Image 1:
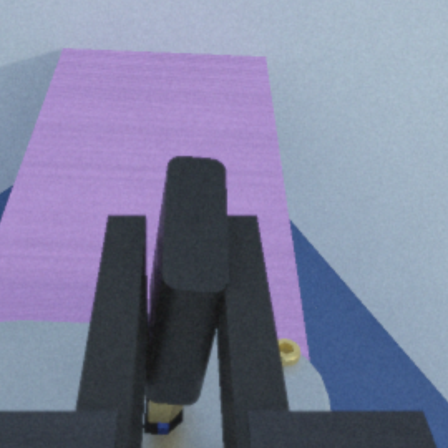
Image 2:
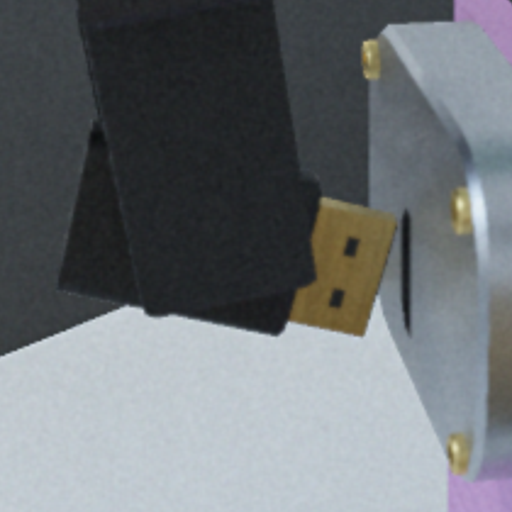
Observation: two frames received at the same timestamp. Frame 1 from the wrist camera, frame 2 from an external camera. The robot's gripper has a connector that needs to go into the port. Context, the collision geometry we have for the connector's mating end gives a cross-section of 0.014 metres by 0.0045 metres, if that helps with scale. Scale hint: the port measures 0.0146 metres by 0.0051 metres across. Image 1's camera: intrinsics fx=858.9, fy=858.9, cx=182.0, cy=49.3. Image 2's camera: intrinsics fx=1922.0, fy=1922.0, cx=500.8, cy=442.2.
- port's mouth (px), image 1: (165, 390)
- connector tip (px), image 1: (166, 372)
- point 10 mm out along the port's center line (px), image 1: (167, 334)
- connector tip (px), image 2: (379, 273)
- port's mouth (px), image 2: (406, 270)
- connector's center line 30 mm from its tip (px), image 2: (108, 213)
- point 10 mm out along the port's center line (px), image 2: (316, 276)
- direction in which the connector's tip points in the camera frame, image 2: [0.94, 0.19, 0.28]
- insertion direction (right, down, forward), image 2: [0.97, -0.10, 0.23]
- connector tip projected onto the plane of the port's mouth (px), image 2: (405, 271)
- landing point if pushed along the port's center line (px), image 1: (166, 389)
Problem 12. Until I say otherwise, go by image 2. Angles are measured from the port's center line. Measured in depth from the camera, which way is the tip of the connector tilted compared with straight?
Away from the camera
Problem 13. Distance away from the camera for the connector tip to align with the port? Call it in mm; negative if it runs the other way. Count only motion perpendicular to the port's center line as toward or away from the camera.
-0.2
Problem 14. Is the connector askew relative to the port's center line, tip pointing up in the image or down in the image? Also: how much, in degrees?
down, 17°
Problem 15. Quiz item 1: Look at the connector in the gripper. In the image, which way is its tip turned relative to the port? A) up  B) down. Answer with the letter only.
B
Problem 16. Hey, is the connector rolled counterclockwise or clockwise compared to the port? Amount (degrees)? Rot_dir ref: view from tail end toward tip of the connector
counterclockwise, 1°
